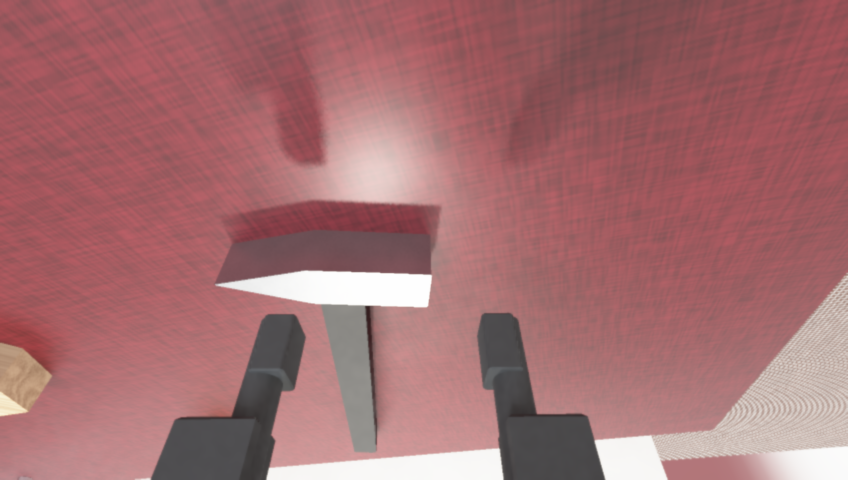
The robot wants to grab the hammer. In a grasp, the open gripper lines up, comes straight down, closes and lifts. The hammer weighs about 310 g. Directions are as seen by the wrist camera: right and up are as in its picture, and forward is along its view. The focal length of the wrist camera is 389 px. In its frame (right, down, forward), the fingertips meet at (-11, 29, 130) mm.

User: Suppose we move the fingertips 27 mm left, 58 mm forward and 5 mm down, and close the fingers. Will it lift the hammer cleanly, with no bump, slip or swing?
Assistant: Yes
